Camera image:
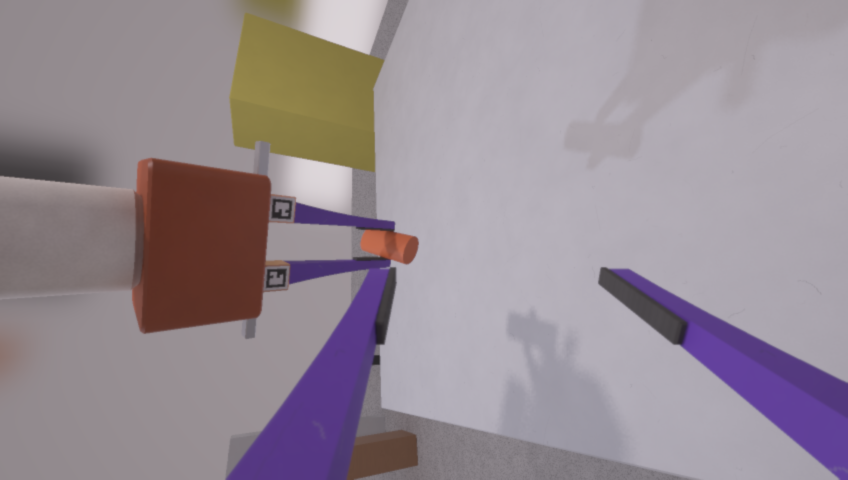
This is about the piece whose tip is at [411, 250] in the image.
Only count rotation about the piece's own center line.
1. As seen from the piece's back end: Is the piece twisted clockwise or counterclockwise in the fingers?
counterclockwise

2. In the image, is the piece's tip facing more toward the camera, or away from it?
toward
